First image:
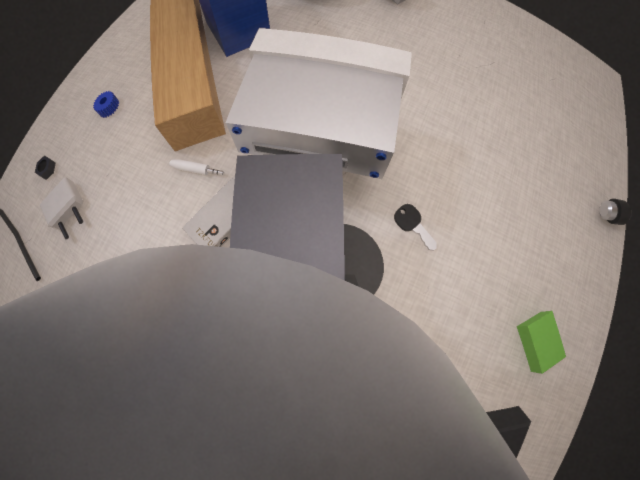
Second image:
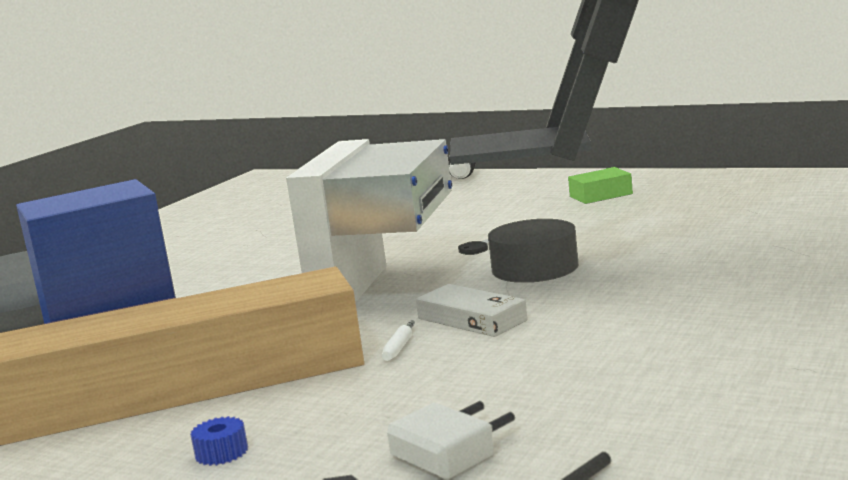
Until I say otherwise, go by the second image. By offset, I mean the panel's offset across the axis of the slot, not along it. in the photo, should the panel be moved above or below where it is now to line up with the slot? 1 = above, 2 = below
2
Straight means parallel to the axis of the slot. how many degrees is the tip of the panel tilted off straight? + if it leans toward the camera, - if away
+12°
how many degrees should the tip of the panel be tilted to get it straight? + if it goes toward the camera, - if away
-12°
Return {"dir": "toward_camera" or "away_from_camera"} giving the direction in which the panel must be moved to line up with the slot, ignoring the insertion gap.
{"dir": "away_from_camera"}
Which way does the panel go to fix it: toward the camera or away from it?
Away from the camera, 6 mm.
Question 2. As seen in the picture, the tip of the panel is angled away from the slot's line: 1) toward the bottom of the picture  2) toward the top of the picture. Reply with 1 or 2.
1
